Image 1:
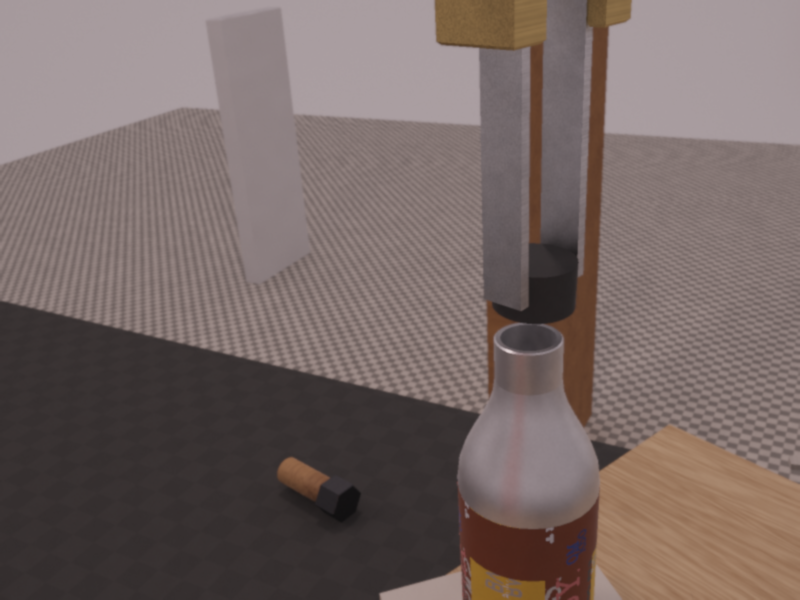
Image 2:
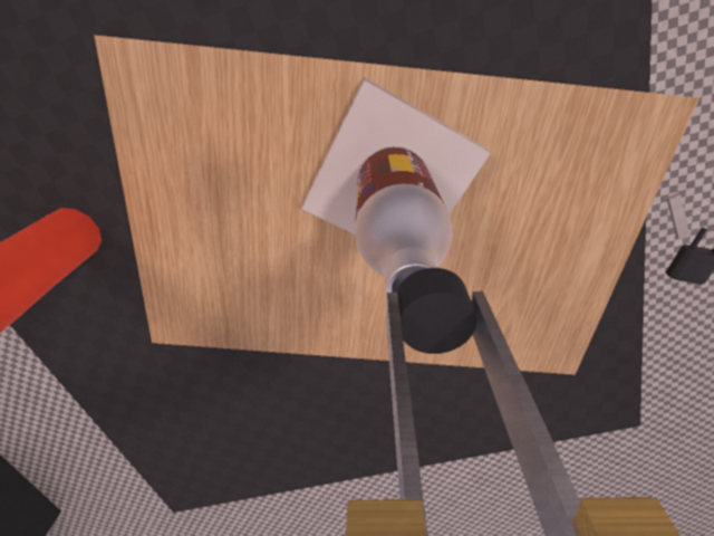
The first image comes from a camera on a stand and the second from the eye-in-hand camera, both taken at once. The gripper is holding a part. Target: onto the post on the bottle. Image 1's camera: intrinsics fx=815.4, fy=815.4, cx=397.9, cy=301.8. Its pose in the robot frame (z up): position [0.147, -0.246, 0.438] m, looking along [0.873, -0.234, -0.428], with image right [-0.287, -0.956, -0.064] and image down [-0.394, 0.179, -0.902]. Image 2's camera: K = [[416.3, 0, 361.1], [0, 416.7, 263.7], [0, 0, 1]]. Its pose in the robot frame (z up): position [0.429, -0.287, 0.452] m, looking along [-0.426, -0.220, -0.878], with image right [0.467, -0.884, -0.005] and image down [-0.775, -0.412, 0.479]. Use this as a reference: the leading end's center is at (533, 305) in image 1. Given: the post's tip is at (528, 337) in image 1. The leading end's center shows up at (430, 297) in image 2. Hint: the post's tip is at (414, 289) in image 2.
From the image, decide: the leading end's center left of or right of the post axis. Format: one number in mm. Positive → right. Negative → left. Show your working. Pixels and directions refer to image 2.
Leading end at (430, 297), post at (414, 289)
Gap along the axis ≈ 9.0 mm
Pushed straight on, it lands at (427, 284)
Its miss has a component of 14.0 px right
Scale that way ≈ 2.55 px/mm
Offset = 14.0 / 2.55 = 5.5 mm
Final answer: 5.5
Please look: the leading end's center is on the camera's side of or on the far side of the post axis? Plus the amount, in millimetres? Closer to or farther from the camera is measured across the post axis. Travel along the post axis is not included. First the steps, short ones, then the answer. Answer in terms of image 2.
Image 2: leading end at (430, 297), post at (414, 289)
Image 1: leading end at (533, 305), post at (528, 337)
Let g be the gap along the axis, d the offset away from image 2's camera, and s the offset to the right in image 2
s ≈ 5.5 mm
In image 2 it looks 4.2 mm out along the axis: 0.54 g + 0.84 d - 0.03 s = 4.2
In image 1 it looks 10.5 mm out along the axis: 0.88 g - 0.18 d + 0.43 s = 10.5
Solving: g = 9.1 mm, d = -0.7 mm
Final answer: Camera's side, 0.7 mm
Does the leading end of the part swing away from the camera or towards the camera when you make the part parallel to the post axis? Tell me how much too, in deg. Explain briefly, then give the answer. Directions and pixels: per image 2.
Leading end at (430, 297)
10 mm back along its center line: (434, 313)
If it were straight, that would be at (434, 312)
The difference has a component of 0.9 px away from the camera
At about 2.29 px/mm, that's 0.9 / 2.29 = 0.4 mm
Its tail end leans asin(0.4 / 10) = 2° that way, so its leading end points towards the camera
Final answer: Away, 2°
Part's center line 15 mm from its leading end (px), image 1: (535, 262)
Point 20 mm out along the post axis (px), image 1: (528, 281)
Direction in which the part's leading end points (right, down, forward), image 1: [0.03, 0.89, 0.45]
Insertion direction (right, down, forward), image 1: [0.06, 0.90, 0.43]
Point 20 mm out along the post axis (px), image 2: (420, 319)
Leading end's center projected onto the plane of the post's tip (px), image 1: (533, 329)
